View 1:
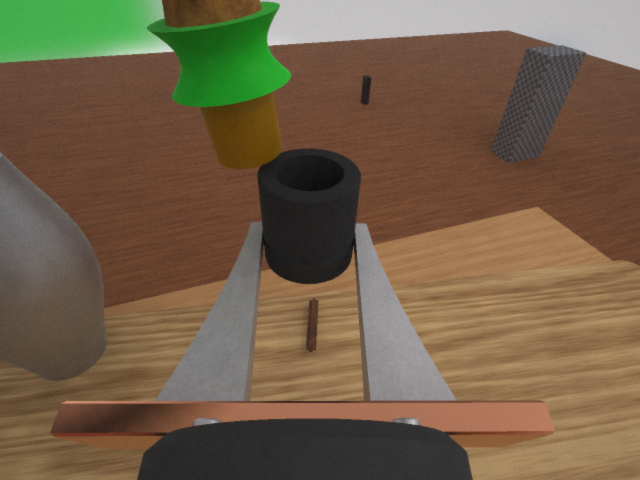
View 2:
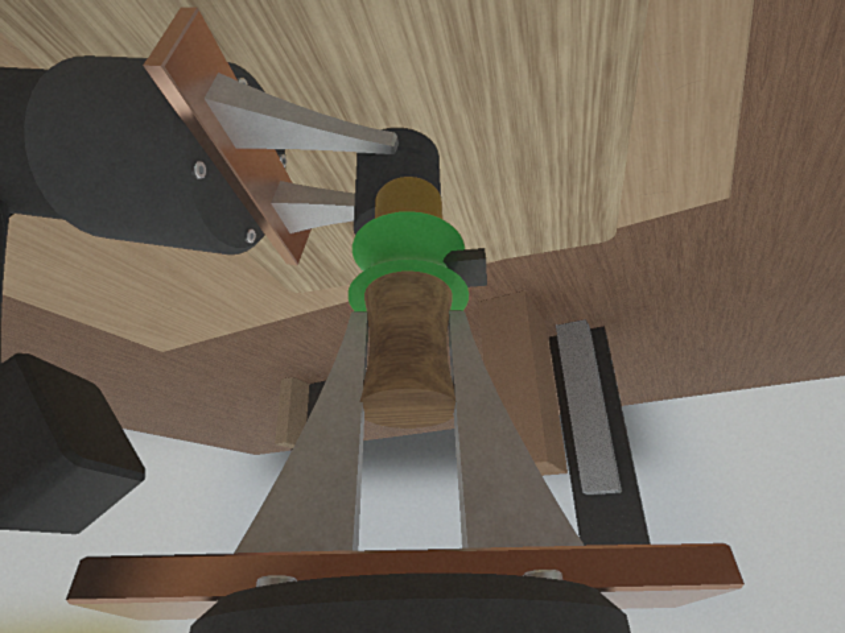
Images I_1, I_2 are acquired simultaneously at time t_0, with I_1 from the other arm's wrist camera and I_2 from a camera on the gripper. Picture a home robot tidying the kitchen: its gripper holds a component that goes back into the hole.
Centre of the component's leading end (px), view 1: (250, 153)
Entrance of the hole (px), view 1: (309, 171)
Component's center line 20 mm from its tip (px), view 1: (229, 74)
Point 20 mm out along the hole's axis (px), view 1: (310, 93)
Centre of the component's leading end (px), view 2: (408, 201)
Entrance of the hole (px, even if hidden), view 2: (398, 231)
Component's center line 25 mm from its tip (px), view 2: (408, 275)
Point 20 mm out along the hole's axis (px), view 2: (398, 290)
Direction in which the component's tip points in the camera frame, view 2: [-0.01, -0.83, 0.55]
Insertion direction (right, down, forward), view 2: [-0.02, -0.90, 0.43]
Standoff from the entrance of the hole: 2 mm
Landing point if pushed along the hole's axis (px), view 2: (408, 195)
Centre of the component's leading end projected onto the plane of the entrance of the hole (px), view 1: (250, 160)

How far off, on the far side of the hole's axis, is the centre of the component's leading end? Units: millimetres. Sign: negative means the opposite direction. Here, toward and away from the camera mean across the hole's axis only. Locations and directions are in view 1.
7

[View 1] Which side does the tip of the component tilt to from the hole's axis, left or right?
Right
